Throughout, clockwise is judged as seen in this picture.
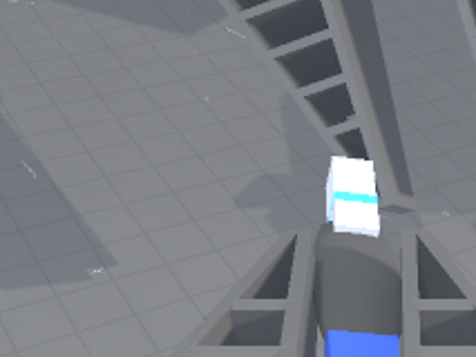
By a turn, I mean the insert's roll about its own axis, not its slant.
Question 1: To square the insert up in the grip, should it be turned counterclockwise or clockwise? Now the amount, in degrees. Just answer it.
Counterclockwise, 12°
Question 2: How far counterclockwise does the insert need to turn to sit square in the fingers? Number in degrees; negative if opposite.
12
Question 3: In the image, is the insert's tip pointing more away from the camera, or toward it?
Away
